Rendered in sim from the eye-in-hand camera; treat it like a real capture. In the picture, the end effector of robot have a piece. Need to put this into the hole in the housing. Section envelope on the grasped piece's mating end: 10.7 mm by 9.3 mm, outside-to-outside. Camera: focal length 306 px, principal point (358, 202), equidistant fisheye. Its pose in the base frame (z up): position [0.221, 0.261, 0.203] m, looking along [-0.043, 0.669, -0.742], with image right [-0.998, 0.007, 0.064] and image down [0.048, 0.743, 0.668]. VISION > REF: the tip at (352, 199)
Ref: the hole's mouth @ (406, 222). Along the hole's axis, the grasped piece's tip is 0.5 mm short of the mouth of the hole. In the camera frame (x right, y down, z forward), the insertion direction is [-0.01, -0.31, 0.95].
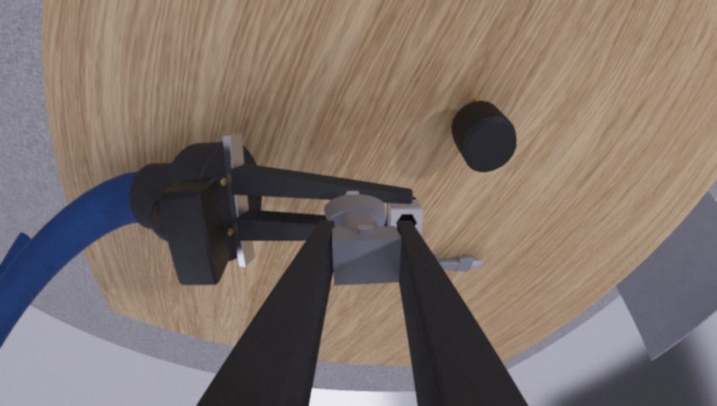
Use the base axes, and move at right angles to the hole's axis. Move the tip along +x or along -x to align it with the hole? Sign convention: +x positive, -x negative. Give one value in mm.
-28.0
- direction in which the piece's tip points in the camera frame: [-0.08, -0.29, 0.96]
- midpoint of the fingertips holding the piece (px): (365, 239)
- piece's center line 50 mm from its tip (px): (361, 238)

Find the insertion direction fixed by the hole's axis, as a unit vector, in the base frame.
[-0.05, 0.41, -0.91]

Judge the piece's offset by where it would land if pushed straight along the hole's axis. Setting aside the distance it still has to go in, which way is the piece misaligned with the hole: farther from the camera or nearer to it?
Nearer

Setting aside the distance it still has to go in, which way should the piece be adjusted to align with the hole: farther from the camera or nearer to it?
Farther

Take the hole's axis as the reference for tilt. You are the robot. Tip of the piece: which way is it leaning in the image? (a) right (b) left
b

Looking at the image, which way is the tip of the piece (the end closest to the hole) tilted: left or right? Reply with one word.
left

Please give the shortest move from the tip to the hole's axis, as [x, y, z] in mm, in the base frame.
[-28.0, 12.3, 7.0]
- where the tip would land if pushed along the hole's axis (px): (352, 199)

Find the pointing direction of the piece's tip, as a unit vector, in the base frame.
[0.03, 0.43, -0.90]
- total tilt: 4.5°
